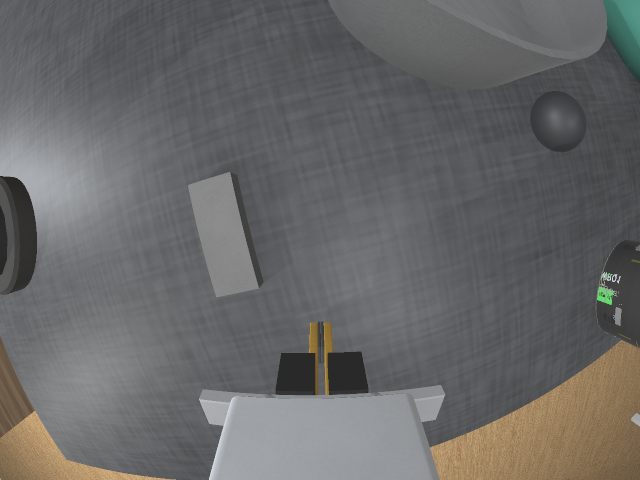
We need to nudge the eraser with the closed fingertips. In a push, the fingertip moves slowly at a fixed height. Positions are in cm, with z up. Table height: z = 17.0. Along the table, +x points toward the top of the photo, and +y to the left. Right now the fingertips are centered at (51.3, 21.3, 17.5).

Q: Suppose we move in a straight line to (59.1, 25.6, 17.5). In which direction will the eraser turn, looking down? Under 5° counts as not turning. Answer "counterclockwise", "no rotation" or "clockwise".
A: counterclockwise
